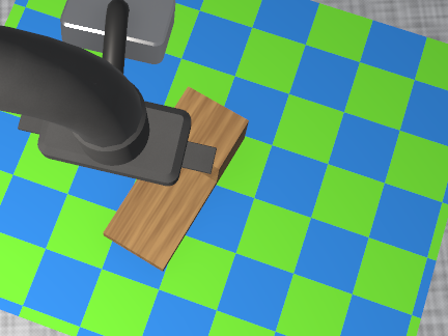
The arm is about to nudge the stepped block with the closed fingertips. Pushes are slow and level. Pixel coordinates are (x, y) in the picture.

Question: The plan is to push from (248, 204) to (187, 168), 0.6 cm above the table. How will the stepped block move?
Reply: It slides, and turns clockwise by about 15° (seen from above).
